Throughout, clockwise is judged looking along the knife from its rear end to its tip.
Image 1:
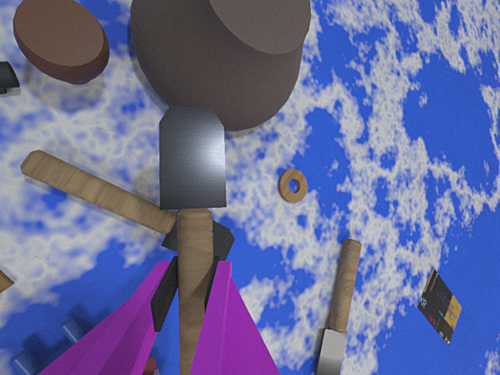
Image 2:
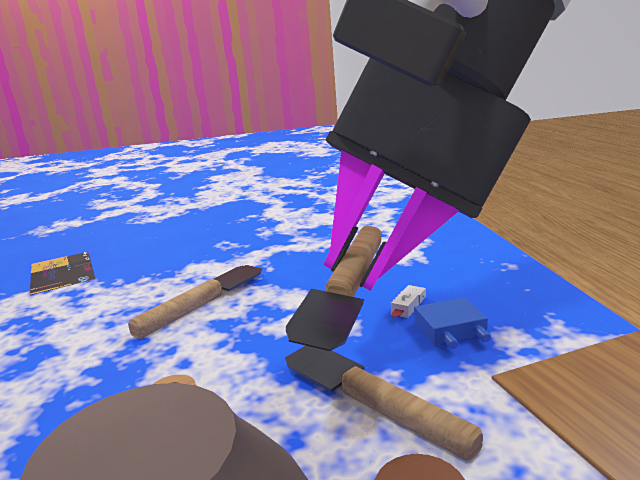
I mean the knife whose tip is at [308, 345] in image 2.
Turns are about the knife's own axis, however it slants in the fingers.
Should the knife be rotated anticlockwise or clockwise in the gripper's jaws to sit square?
anticlockwise
